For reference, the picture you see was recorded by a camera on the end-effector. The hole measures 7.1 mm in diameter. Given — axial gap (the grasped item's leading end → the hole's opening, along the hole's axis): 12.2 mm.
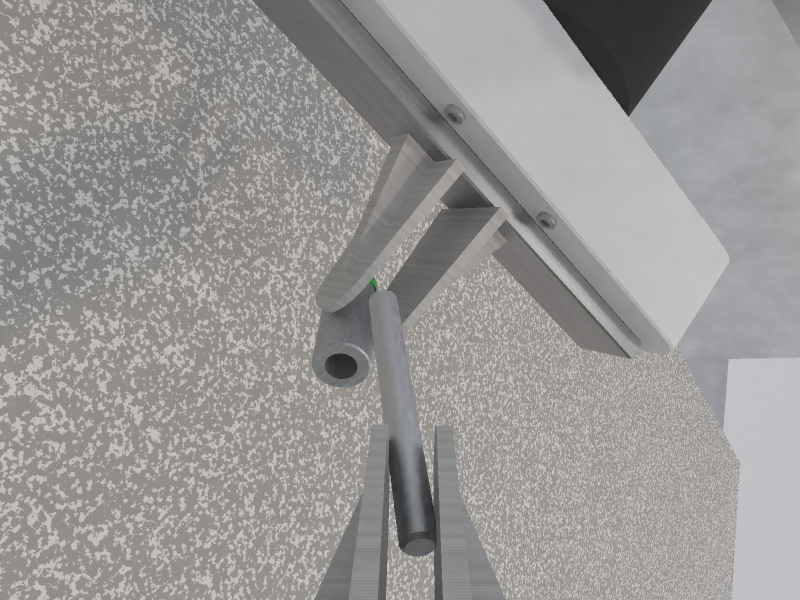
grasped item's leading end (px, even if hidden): [382, 299]
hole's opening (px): [341, 366]
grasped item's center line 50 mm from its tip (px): [419, 547]
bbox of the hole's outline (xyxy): [324, 353, 357, 379]
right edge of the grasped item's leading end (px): [393, 299]
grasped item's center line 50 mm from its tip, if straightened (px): [366, 533]
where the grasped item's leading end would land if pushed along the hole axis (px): [385, 263]
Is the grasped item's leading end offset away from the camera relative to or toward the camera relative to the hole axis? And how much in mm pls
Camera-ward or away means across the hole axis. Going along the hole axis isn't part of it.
toward, 26.8 mm
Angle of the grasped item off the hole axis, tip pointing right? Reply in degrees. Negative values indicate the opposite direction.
-7.9
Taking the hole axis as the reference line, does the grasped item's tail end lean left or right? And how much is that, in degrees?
right, 7.9 degrees
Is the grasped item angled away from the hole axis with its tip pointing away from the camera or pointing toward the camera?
toward
